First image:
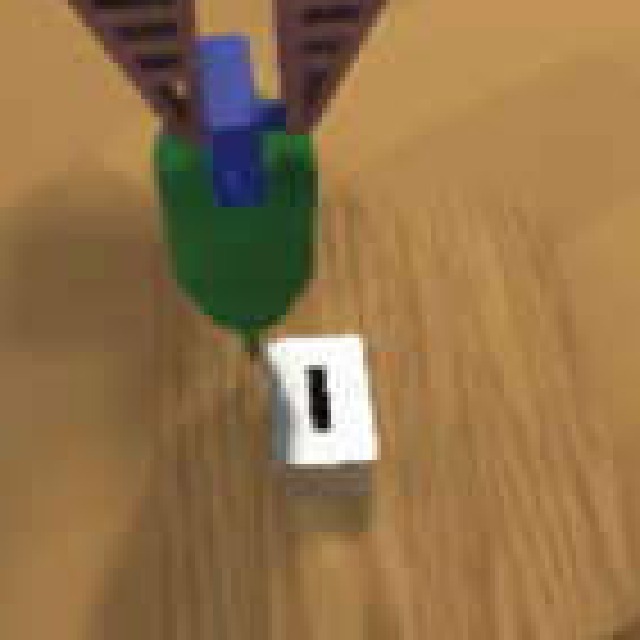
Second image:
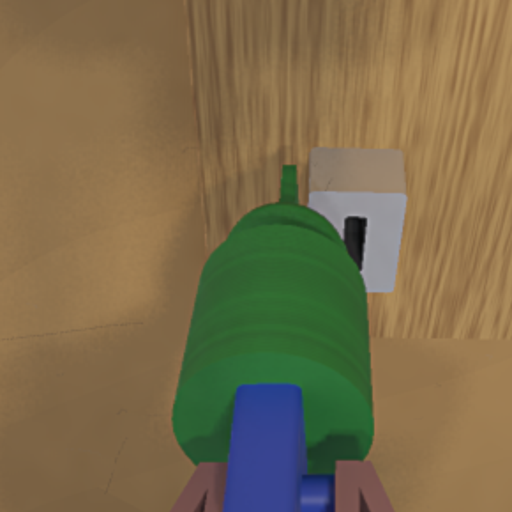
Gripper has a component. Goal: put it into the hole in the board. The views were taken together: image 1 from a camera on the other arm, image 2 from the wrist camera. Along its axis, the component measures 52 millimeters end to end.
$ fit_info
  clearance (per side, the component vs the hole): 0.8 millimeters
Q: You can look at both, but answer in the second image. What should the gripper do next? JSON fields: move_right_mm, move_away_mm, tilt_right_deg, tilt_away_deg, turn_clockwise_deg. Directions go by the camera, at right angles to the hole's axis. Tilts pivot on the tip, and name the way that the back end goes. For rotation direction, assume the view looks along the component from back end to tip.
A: {"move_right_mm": 10.2, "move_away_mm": 15.0, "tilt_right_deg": 1, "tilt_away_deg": 0, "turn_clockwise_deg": 3}
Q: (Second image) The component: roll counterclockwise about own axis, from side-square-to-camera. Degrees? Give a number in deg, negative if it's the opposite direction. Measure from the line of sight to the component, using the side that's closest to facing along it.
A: 5
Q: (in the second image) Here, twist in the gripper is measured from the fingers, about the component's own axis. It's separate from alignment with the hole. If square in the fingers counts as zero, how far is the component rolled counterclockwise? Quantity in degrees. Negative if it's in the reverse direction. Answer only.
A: -1
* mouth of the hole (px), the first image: [319, 398]
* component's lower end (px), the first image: [249, 332]
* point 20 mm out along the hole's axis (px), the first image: [317, 310]
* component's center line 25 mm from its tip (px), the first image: [240, 220]
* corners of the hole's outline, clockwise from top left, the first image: [304, 365], [327, 363], [335, 431], [311, 433]
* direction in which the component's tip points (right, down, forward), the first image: [0.00, 0.70, 0.72]
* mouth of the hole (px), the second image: [353, 245]
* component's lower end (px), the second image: [291, 192]
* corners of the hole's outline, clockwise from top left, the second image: [344, 216], [367, 216], [362, 272], [340, 271]
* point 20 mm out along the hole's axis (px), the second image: [355, 355]
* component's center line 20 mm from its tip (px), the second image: [283, 306]
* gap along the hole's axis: 1 mm
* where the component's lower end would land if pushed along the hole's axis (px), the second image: [292, 185]
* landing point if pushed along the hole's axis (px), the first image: [250, 338]
